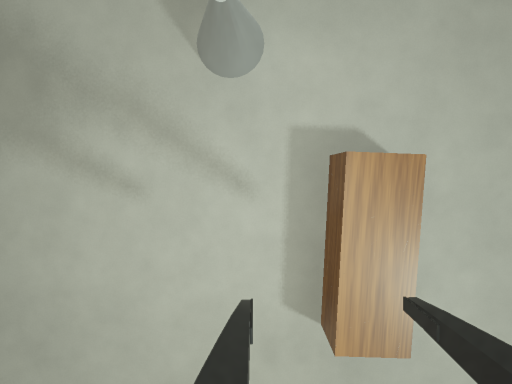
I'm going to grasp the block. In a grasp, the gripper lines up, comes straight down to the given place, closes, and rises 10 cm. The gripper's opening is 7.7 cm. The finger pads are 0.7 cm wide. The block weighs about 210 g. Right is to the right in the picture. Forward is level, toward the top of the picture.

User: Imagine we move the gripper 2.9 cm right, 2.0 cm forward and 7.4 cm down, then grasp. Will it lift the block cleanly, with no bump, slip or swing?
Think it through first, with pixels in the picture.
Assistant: Open fingertips: (291, 234) and (390, 233)
Their height above the table: 2.5 cm
Way in: a finger hits the block at (403, 243).
Answer: No.

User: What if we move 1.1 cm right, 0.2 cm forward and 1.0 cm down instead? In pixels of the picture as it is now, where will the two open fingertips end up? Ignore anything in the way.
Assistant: (272, 292) and (412, 290)

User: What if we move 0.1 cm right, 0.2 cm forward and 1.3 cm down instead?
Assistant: (255, 290) and (392, 288)

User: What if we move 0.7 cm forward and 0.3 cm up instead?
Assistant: (253, 294) and (405, 292)

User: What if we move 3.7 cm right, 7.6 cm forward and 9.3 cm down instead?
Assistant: (298, 163) and (391, 161)
